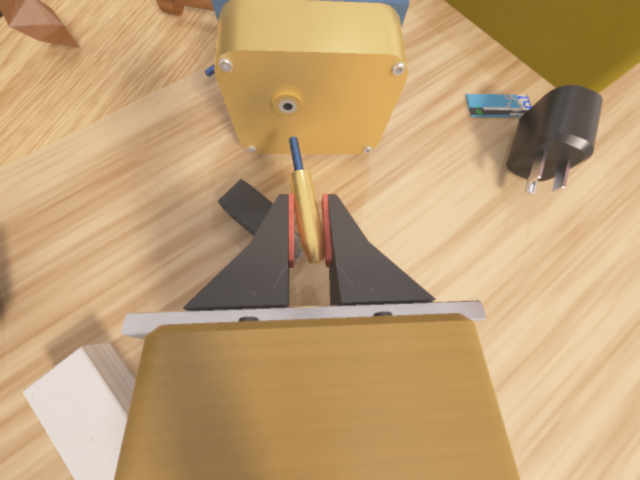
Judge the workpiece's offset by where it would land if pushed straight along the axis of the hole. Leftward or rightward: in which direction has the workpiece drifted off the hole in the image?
Rightward
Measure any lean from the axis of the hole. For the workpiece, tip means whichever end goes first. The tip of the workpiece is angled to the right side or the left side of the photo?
It is angled to the left side.
